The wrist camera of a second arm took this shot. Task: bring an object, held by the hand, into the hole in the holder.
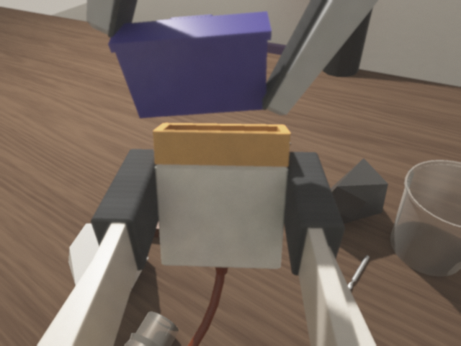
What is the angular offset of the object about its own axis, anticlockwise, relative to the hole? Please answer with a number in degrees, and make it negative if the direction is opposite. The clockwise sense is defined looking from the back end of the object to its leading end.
2
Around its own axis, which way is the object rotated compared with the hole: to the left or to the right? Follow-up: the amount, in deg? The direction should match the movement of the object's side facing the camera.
Right, 2 degrees
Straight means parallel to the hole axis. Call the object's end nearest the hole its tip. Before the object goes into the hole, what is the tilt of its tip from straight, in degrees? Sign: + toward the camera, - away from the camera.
-32°
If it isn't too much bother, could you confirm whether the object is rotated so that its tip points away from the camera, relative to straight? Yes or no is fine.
Yes
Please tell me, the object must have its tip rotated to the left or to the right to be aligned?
To the left.
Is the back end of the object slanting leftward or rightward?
It slants leftward.
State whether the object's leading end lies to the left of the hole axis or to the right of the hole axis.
Left
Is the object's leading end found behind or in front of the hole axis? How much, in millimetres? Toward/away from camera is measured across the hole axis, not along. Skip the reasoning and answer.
In front, 5.7 mm
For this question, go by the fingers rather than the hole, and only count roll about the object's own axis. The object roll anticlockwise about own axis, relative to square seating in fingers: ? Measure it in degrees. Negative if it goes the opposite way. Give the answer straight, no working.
14
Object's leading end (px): [202, 104]
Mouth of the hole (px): [222, 128]
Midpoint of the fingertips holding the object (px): [194, 68]
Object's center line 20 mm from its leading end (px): [190, 32]
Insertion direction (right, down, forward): [-0.01, 0.95, 0.32]
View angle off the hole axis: 79 degrees
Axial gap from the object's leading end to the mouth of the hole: 7.5 mm
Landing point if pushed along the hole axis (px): [203, 131]
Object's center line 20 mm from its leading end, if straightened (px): [201, 23]
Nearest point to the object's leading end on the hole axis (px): [222, 102]
